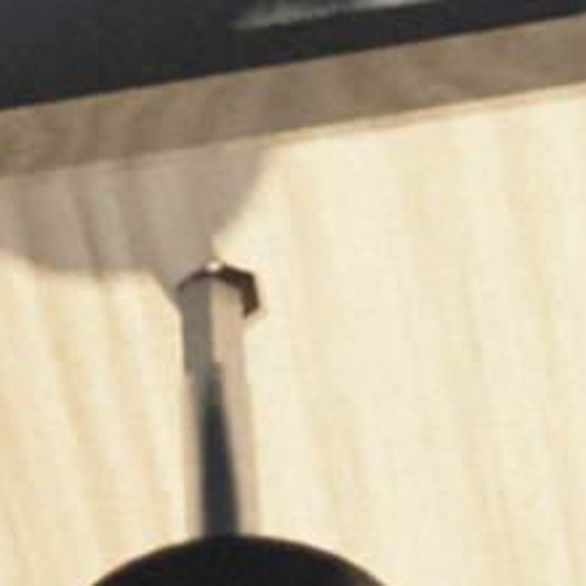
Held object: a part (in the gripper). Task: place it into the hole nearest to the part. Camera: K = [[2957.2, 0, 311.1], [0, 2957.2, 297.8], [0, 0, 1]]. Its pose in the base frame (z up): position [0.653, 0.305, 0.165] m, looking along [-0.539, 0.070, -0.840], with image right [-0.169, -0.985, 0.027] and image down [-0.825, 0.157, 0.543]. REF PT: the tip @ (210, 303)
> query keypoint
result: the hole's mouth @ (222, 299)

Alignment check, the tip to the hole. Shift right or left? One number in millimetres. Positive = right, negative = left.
+1

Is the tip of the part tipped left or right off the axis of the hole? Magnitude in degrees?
Left, 2°

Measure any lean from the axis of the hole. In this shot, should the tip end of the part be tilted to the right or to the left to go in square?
It should be tilted to the right.

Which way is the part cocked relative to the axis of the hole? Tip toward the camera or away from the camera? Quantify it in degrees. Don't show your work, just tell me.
Away, 1°

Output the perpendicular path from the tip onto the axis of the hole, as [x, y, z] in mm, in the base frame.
[0.0, -0.8, 0.0]

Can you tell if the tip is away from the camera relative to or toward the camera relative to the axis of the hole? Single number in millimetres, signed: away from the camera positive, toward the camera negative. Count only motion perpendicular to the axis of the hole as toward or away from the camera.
0

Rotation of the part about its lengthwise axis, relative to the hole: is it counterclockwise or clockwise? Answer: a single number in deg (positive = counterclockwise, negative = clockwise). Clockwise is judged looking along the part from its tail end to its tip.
-10

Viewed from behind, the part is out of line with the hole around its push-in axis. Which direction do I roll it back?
Counterclockwise

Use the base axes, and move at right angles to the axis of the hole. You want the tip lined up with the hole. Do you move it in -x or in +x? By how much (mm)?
0 mm
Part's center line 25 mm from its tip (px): (224, 544)
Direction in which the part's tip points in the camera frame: [-0.06, -0.53, 0.84]

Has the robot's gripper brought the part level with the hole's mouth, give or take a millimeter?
Yes
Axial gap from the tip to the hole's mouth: 0 mm
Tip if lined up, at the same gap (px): (222, 301)
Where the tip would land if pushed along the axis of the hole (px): (210, 301)
